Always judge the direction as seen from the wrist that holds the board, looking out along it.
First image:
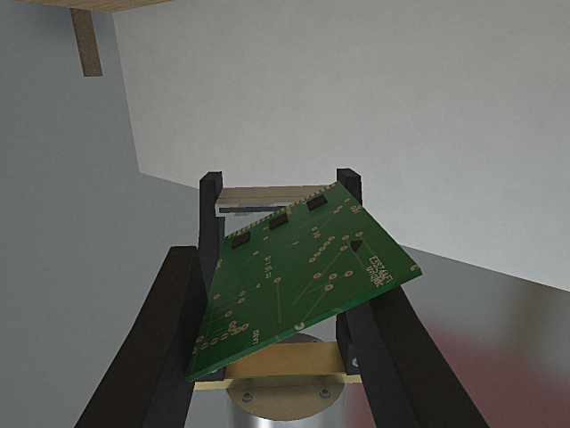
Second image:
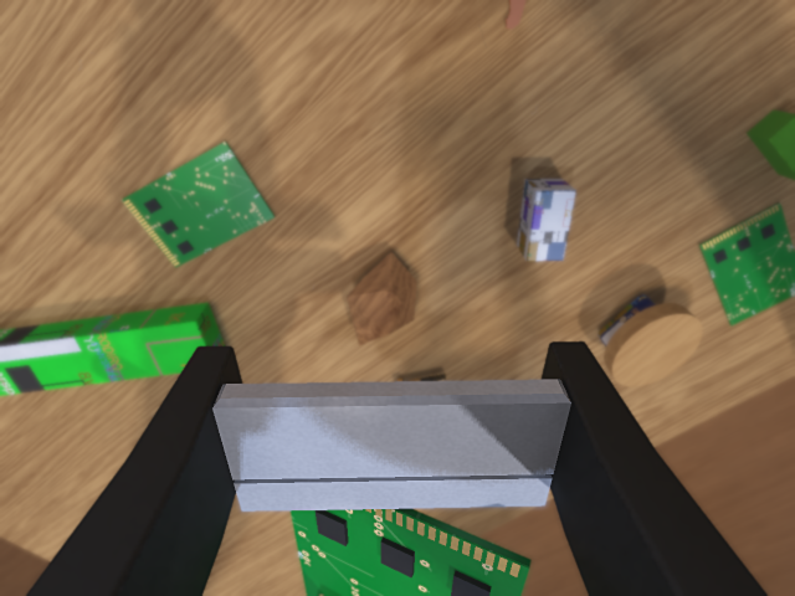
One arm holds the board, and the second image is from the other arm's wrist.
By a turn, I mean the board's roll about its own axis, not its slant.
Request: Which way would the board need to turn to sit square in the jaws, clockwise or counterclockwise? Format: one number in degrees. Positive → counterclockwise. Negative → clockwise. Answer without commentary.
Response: -26

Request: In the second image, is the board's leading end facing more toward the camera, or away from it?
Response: Toward
